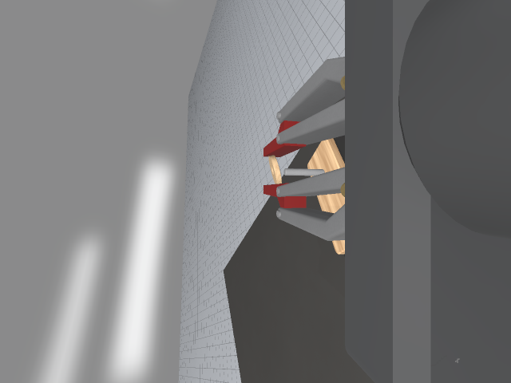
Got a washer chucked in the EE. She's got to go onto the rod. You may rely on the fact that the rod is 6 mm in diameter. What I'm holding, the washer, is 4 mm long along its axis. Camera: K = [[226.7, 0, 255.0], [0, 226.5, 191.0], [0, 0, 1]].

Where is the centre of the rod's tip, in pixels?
[284, 171]
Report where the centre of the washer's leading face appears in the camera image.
[277, 169]
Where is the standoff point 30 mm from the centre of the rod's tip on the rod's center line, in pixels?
[250, 171]
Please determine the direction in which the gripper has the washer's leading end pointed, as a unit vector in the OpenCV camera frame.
[0.97, -0.26, 0.01]
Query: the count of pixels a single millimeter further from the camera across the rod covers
0.4
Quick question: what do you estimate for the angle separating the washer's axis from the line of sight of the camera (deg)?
82.4
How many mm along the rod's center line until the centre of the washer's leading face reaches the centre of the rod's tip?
7.9 mm
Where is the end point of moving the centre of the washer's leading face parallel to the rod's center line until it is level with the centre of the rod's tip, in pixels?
[286, 169]
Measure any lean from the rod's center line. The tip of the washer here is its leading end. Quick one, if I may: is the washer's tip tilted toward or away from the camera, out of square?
Toward
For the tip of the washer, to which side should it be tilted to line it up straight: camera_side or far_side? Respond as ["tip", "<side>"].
["tip", "far_side"]
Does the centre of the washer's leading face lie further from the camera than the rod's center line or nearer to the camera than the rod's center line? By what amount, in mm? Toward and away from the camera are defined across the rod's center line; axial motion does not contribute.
Unclear from this view: probably between 11.0 mm nearer and 1.0 mm nearer. A closer look or another angle would help.
